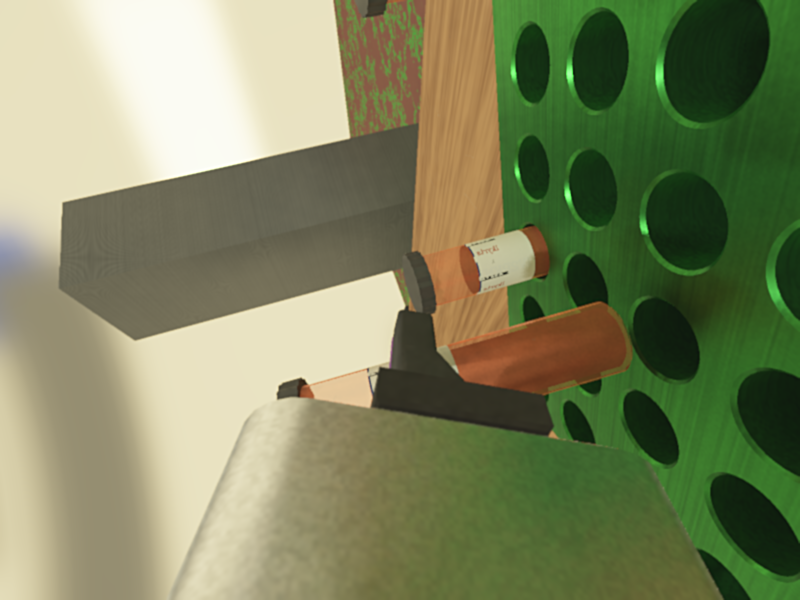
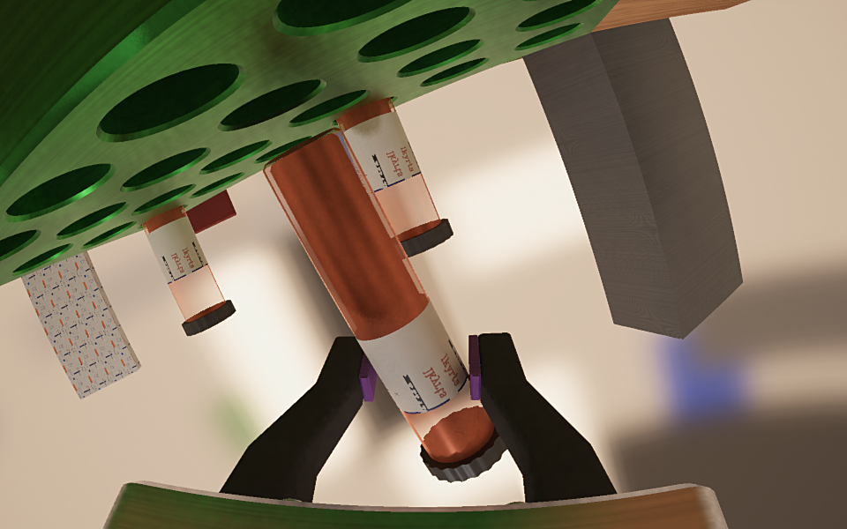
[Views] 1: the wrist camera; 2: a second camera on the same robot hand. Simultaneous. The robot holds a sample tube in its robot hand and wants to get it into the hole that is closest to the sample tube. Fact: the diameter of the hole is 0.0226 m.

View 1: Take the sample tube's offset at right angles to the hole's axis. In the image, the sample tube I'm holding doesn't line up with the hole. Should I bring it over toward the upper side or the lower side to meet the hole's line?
lower
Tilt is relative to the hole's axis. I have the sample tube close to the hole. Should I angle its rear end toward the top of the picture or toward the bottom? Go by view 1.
Bottom
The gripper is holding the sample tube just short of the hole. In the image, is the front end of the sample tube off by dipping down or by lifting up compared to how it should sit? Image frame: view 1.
down
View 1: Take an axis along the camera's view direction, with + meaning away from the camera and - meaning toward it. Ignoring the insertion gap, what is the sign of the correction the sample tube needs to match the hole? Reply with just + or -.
-
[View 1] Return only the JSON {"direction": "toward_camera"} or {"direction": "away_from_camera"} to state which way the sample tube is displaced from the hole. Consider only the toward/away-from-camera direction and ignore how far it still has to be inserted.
{"direction": "away_from_camera"}
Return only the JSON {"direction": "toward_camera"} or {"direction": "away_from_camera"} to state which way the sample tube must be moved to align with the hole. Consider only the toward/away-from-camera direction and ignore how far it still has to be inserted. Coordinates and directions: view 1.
{"direction": "toward_camera"}
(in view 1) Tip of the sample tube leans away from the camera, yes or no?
No
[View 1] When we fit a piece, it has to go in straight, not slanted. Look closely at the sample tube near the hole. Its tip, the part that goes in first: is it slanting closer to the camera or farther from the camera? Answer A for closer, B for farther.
A
